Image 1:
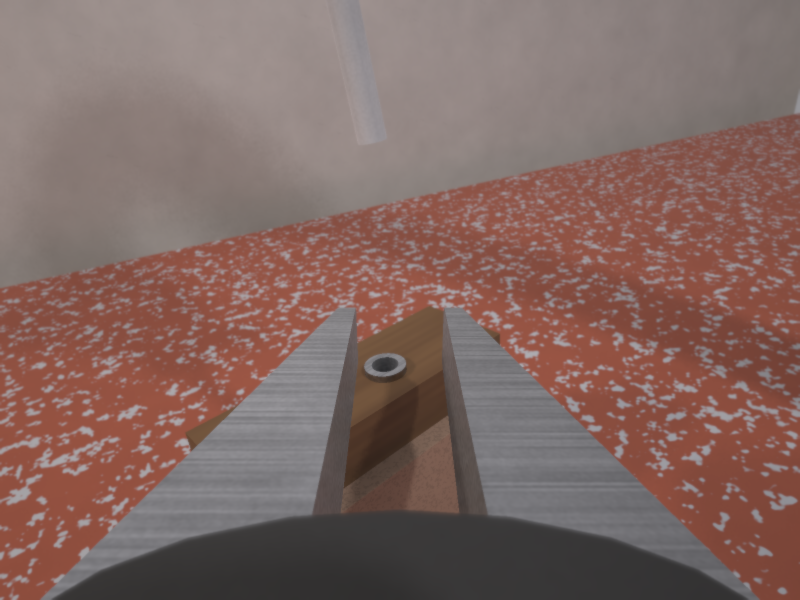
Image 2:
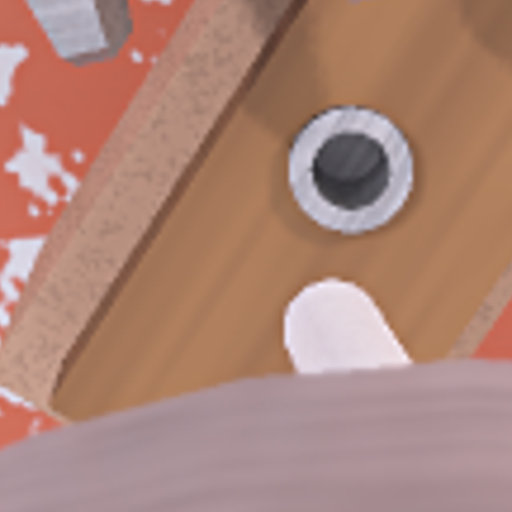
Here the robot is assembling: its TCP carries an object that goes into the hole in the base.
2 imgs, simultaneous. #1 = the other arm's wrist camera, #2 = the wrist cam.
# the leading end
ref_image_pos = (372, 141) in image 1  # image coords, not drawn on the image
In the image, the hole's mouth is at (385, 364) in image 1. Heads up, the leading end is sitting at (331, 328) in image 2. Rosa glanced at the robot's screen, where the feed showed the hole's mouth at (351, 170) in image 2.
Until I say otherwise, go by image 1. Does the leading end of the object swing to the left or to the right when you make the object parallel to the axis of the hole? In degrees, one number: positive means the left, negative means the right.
6

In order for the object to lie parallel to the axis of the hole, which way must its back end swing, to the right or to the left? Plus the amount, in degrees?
6° right
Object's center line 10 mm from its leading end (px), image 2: (351, 363)
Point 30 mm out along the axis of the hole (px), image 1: (375, 276)

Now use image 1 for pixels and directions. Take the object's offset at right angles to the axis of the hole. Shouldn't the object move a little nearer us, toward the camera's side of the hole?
No

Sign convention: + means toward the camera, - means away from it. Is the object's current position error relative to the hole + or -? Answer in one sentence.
The error is +.
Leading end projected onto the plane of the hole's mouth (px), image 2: (315, 161)
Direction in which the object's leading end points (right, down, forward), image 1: [0.20, 0.89, 0.41]
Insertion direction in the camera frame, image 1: [0.08, 0.89, 0.44]
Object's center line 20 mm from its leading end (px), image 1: (354, 56)
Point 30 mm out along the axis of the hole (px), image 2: (361, 232)
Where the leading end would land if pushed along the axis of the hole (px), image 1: (395, 367)
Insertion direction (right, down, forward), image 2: [-0.08, -0.33, 0.94]

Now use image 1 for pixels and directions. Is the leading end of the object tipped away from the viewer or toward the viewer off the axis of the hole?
Toward

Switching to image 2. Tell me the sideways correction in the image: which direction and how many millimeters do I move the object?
Right, 4 mm

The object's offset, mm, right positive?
-4 mm
